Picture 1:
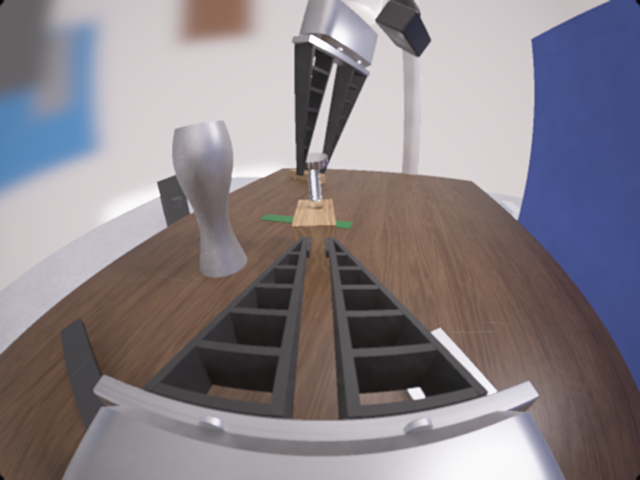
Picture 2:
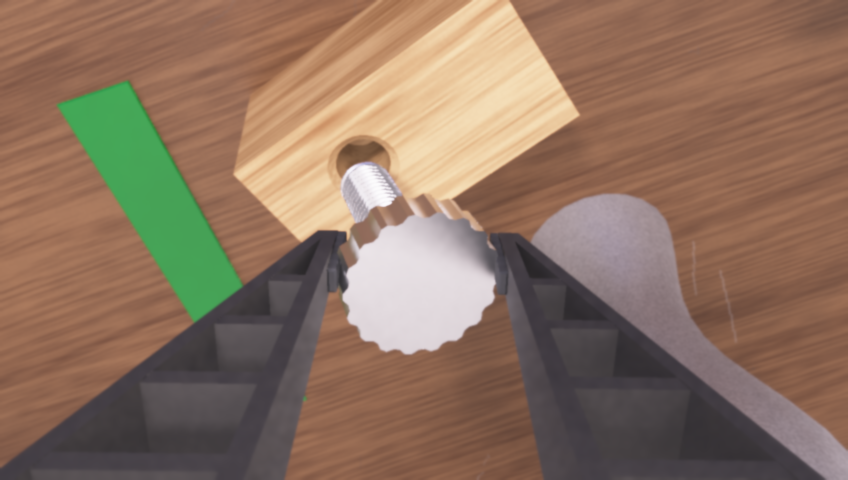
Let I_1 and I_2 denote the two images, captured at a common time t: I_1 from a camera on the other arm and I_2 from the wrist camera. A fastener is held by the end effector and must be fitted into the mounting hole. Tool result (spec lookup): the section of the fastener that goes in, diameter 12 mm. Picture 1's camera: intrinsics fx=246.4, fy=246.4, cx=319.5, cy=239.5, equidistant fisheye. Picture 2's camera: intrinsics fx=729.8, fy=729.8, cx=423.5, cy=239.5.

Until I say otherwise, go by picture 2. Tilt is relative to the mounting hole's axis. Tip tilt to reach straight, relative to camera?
4° toward the camera.
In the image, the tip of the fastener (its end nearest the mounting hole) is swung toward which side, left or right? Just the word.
left
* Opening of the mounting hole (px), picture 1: (316, 206)
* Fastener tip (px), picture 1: (315, 199)
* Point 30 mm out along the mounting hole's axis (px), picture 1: (315, 178)
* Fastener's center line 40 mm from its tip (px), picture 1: (312, 162)
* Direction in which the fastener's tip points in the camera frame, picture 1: [0.07, 0.79, 0.61]
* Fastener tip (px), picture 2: (365, 185)
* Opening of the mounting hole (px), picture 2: (363, 168)
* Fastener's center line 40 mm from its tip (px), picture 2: (415, 271)
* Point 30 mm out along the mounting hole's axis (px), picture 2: (370, 236)
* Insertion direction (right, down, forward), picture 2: [-0.12, -0.55, 0.83]
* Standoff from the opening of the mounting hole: 8.2 mm
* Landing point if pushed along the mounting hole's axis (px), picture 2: (363, 168)
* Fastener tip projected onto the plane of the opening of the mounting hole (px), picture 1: (316, 206)
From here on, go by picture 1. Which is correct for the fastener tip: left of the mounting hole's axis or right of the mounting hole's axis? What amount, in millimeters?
0.0 mm
